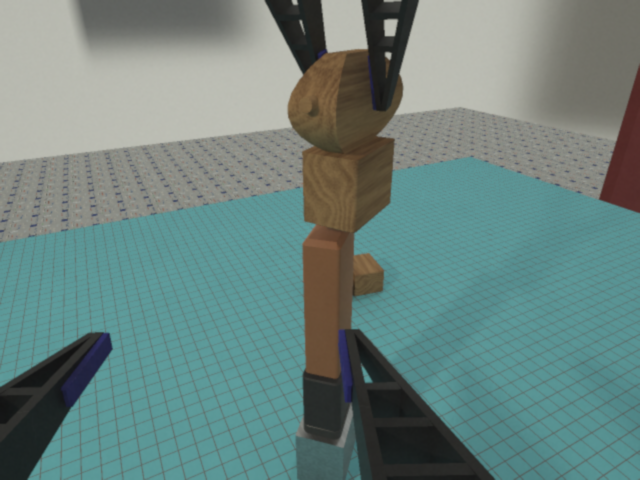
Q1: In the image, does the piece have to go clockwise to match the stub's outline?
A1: No.

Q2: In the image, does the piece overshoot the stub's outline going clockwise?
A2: Yes.

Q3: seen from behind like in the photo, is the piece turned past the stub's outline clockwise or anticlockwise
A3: clockwise

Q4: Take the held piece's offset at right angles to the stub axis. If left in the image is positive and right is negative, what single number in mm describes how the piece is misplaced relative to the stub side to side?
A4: -7.0 mm

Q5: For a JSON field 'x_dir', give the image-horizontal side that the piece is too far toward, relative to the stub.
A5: right

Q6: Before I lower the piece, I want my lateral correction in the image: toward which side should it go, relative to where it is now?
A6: The left.
